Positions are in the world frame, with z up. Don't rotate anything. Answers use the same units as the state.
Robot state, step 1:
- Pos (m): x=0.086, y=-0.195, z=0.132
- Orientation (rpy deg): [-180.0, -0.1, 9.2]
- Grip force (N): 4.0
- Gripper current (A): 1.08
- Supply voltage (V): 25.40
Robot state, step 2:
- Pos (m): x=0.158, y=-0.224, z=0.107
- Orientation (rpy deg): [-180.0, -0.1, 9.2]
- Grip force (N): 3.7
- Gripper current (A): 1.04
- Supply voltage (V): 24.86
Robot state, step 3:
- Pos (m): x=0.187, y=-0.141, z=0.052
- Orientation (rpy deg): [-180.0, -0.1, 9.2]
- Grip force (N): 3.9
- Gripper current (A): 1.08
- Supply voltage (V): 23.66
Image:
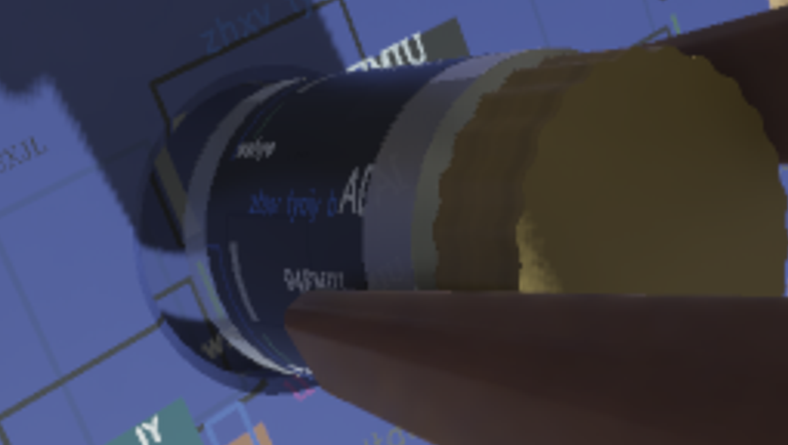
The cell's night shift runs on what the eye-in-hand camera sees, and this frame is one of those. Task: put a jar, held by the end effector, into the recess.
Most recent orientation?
[-180.0, -0.1, 9.2]
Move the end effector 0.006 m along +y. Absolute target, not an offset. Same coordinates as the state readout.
x=0.187, y=-0.135, z=0.052
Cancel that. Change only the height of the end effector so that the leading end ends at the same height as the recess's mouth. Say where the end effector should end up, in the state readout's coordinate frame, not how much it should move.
x=0.187, y=-0.141, z=0.047
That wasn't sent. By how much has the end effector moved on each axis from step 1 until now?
x=0.101, y=0.054, z=-0.080
